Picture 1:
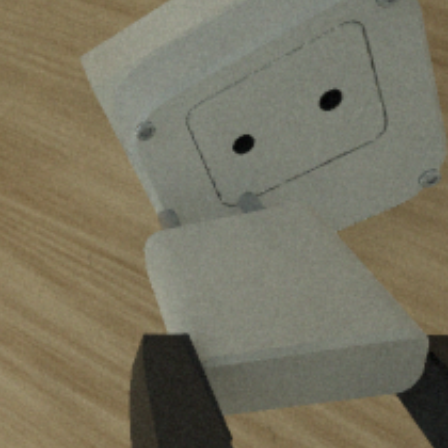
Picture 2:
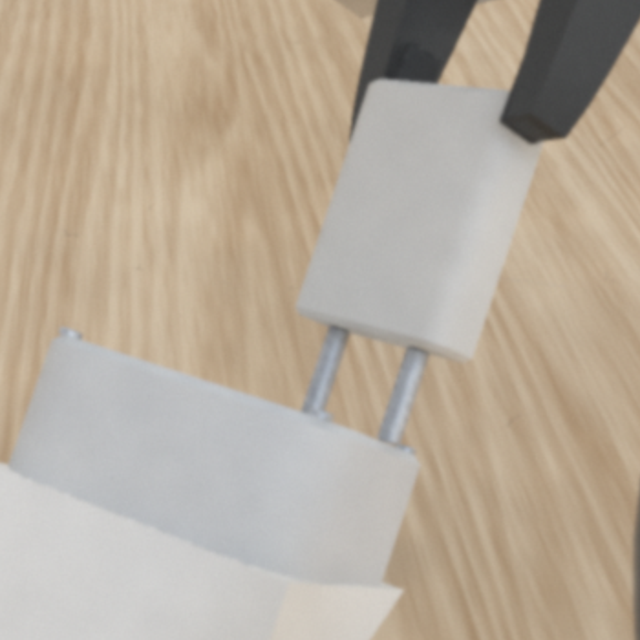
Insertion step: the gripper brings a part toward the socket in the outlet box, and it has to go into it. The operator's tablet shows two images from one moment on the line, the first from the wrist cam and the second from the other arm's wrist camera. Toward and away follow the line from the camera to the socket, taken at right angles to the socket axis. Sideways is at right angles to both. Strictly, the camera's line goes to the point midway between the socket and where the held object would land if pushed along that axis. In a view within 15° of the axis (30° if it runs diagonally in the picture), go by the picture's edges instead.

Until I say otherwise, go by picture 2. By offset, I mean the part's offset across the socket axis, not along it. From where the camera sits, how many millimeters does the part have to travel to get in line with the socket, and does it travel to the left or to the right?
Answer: 25.0 mm, to the left
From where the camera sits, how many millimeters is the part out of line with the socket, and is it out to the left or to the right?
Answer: 25.0 mm, to the right
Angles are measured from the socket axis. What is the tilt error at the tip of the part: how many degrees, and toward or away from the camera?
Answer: 2° away from the camera
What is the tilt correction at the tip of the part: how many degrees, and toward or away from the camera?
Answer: 2° toward the camera
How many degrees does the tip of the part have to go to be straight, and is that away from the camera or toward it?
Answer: 2°, toward the camera
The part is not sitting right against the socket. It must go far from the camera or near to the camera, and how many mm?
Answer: Near to the camera, by 1.0 mm.
